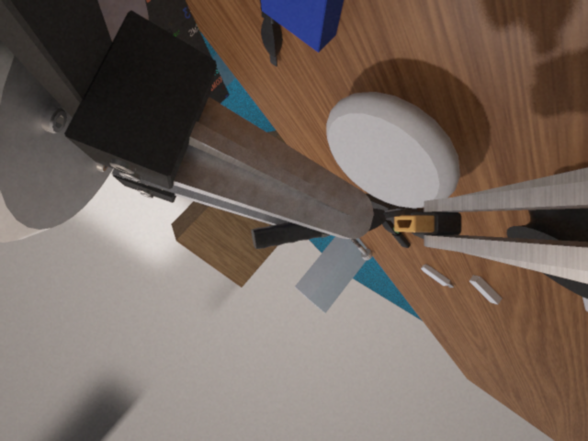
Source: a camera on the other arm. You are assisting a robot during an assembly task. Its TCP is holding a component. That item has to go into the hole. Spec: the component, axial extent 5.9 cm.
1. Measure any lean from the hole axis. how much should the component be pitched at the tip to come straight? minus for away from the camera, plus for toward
-6°
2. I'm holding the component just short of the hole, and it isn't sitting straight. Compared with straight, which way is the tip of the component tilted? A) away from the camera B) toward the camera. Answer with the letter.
B
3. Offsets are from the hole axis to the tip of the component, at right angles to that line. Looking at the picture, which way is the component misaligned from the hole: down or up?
Up
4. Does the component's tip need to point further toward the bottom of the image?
Yes
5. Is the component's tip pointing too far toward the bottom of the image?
No
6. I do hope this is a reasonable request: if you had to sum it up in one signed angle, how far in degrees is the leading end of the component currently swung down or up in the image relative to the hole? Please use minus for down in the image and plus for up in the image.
+9°
